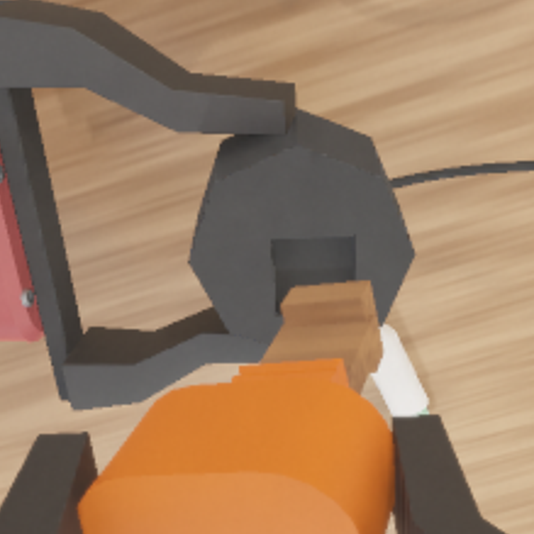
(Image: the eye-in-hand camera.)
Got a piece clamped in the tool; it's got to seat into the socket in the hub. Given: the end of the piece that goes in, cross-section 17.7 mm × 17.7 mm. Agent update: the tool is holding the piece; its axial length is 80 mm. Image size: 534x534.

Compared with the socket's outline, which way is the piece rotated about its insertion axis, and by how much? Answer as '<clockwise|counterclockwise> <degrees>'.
counterclockwise 11

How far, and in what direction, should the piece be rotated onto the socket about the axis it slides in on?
11 degrees clockwise

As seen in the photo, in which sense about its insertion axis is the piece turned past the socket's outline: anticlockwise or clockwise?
anticlockwise

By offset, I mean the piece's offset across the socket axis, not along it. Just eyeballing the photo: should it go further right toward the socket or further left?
It should go further left.

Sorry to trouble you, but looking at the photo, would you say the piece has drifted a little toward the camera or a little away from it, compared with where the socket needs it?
toward

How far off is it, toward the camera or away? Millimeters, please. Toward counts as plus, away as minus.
+2.3 mm

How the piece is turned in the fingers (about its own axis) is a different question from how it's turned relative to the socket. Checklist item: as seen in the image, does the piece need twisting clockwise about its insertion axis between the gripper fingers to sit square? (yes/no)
Yes

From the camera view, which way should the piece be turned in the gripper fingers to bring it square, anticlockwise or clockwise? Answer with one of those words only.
clockwise

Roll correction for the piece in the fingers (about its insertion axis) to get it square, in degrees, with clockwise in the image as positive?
11°

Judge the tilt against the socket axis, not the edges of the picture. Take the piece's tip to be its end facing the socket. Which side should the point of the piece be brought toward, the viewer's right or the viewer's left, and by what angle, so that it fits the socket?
The viewer's left, 16°

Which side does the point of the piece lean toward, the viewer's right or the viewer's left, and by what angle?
The viewer's right, 16°
